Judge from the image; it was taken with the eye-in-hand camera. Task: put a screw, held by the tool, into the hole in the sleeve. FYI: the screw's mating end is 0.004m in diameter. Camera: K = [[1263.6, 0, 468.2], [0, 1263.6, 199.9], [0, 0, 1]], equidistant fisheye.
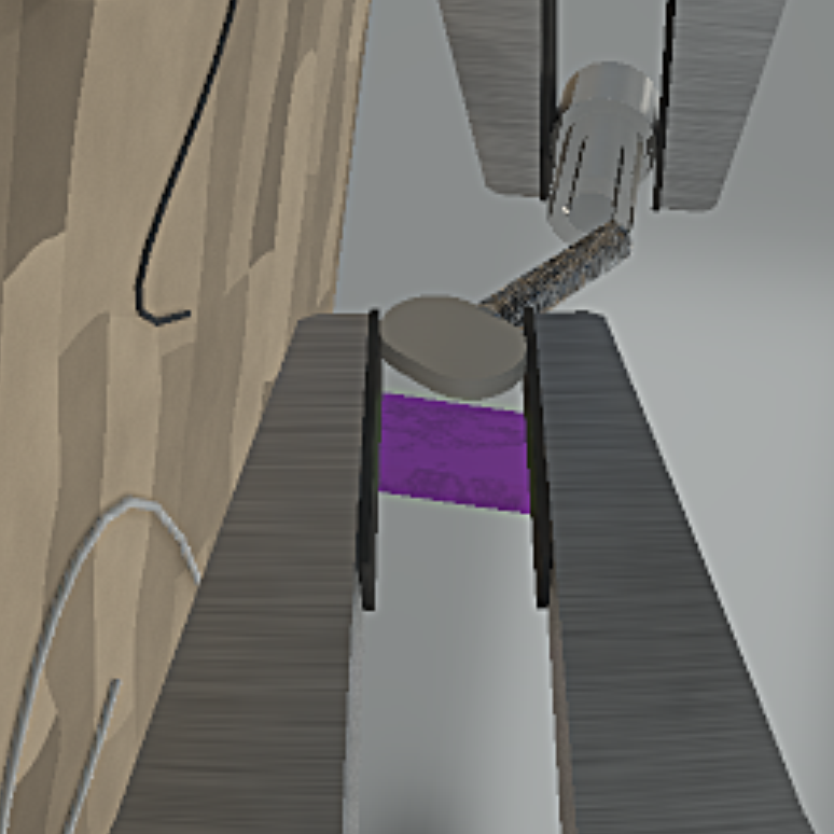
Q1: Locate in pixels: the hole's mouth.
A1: (590, 213)
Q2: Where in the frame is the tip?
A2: (617, 240)
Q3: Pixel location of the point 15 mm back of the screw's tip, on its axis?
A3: (516, 305)
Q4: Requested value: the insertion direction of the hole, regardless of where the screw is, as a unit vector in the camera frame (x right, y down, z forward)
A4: [0.18, -0.49, 0.85]
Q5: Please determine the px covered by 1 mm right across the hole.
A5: 10.3
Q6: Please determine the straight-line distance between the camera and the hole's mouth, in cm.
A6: 12.3 cm
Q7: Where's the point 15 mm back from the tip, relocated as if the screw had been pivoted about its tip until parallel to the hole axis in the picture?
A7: (603, 330)
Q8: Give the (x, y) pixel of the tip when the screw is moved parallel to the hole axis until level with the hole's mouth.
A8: (619, 227)
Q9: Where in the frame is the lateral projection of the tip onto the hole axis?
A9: (588, 226)
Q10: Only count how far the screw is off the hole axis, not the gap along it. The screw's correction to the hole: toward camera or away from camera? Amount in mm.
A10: Toward camera, 1.0 mm.
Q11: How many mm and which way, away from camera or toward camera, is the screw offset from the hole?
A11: 1.0 mm away from the camera.
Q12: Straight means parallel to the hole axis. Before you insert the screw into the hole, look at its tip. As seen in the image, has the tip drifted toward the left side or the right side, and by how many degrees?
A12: The right side, 32 degrees
